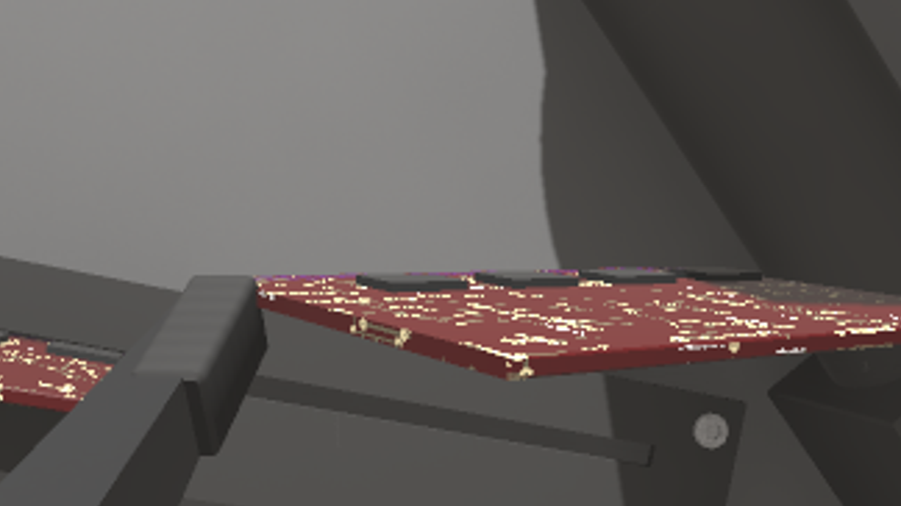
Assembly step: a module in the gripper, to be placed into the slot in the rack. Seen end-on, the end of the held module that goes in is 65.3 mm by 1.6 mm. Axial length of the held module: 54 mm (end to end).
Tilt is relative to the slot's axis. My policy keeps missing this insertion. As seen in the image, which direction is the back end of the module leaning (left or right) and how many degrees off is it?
Right, 21 degrees
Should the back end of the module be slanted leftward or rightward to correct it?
It should be slanted leftward.
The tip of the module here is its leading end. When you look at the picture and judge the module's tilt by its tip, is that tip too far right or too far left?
The tip is too far left.
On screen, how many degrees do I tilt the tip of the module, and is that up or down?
5°, down
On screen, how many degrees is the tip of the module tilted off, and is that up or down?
5°, up
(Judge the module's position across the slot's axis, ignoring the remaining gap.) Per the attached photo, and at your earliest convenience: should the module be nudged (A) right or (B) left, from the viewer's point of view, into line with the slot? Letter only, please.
A
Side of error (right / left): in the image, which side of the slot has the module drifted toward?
Left
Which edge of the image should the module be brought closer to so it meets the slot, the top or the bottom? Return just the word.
bottom
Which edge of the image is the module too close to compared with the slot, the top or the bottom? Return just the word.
top
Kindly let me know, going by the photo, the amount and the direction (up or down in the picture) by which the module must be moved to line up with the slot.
Down, 22 mm
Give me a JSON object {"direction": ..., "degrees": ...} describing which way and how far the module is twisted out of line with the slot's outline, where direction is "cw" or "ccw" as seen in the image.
{"direction": "ccw", "degrees": 12}
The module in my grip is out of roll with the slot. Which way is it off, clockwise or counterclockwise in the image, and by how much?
Counterclockwise, by 12°.
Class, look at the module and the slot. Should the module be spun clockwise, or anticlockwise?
clockwise
